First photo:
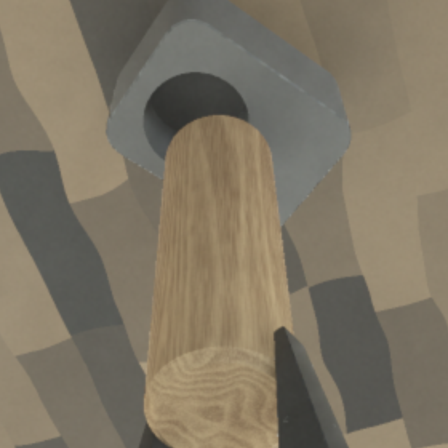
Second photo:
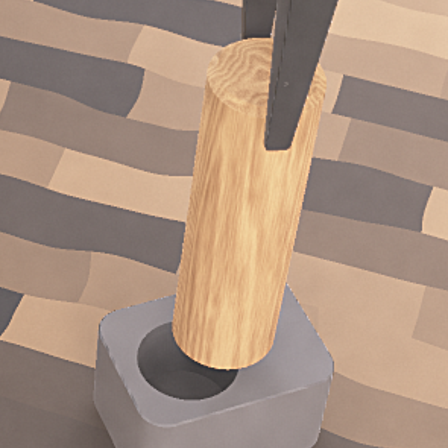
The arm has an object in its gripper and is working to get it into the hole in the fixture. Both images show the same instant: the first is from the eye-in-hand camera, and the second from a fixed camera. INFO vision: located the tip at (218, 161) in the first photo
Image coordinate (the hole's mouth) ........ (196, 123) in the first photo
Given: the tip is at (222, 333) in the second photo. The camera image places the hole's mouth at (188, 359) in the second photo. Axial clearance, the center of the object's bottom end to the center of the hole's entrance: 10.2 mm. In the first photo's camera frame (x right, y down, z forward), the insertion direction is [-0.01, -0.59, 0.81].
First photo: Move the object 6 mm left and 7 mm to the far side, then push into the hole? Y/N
No. That move goes the wrong way. Shift the object 6 mm left and 7 mm to the near side. Then guide it straight in.

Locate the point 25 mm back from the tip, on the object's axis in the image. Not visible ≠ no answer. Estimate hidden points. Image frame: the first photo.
(219, 207)

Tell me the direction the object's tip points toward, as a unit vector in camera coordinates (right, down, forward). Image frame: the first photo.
[-0.01, -0.60, 0.80]

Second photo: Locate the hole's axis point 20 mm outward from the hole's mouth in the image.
(194, 314)

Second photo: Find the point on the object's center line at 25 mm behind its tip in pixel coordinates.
(232, 275)

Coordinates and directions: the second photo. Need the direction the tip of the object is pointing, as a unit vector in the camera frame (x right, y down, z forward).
[-0.05, 0.65, 0.76]

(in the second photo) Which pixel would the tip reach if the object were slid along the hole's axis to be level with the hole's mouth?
(219, 356)

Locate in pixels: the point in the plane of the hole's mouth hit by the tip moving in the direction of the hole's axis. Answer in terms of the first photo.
(218, 145)

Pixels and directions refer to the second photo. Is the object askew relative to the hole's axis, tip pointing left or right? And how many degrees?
1° left

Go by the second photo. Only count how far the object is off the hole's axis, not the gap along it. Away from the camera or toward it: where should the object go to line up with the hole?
Toward it

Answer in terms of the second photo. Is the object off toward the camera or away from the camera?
away from the camera
